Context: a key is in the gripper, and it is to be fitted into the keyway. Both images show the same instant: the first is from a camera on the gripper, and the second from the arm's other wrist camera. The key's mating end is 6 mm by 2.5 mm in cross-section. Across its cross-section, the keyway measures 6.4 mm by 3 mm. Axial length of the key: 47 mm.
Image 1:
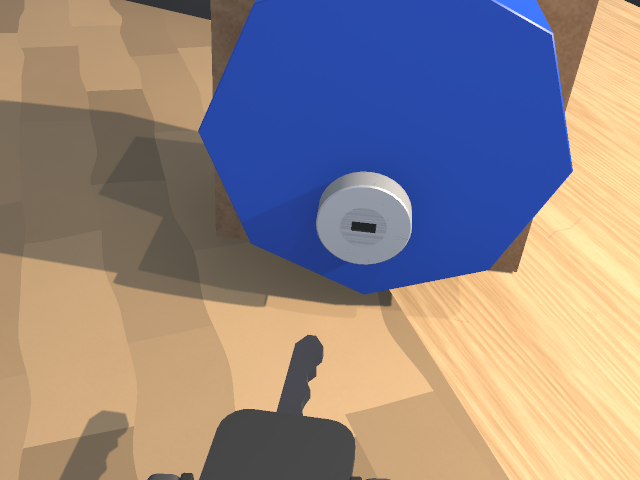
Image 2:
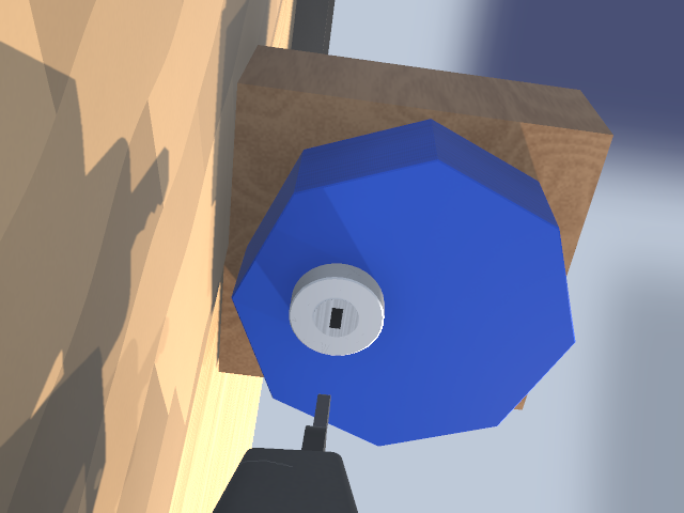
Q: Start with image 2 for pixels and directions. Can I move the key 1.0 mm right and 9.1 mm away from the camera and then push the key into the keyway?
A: No. Swing the key's rear end 4° away from the camera, pivoting on its leading end. Turn it 4° clockwise, as seen from its rear end. Then make that move, and guide it straight in.
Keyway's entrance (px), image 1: (363, 227)
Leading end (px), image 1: (312, 339)
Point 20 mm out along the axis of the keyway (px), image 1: (360, 274)
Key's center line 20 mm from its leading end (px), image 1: (293, 412)
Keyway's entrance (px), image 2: (336, 318)
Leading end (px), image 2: (324, 398)
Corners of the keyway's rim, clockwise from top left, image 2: (332, 307), (343, 308), (340, 329), (329, 327)
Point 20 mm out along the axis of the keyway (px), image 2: (332, 366)
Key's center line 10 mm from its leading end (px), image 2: (320, 428)
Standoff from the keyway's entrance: 42.2 mm
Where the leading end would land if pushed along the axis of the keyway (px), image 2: (334, 288)
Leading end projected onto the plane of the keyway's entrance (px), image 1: (328, 228)
